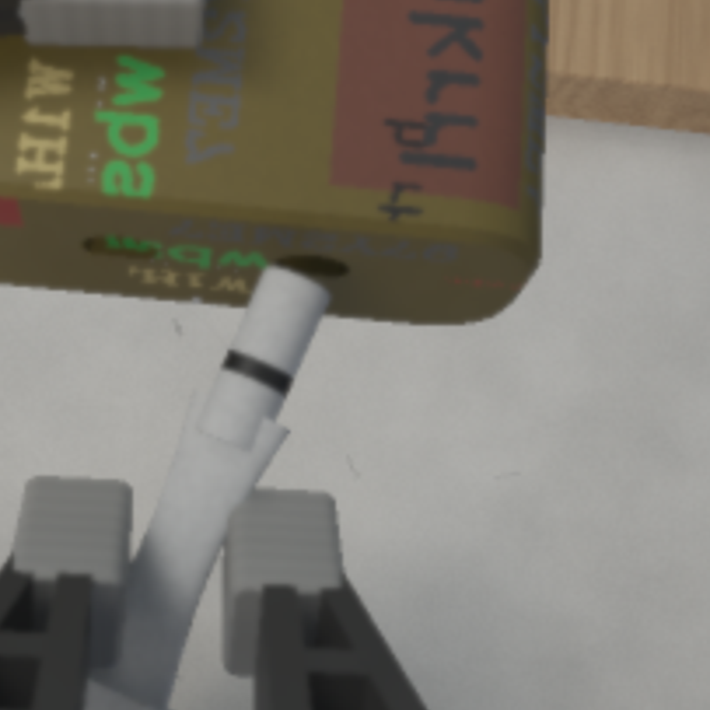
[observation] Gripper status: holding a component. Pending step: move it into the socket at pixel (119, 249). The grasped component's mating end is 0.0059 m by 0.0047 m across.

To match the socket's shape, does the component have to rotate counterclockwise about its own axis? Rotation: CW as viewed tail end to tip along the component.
no

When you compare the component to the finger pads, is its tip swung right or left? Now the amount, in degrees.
right, 21°

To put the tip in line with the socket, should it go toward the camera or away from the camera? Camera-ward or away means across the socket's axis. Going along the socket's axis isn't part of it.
away

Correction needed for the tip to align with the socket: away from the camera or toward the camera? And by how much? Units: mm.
away, 4.1 mm

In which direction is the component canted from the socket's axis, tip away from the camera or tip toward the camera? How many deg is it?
toward, 9°
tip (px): (298, 281)
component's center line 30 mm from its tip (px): (148, 617)
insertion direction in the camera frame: [0.09, -0.95, 0.28]
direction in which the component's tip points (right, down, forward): [0.41, -0.91, 0.12]
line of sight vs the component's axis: 80°
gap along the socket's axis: 2.7 mm
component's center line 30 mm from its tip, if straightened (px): (270, 648)
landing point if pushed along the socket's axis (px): (300, 250)
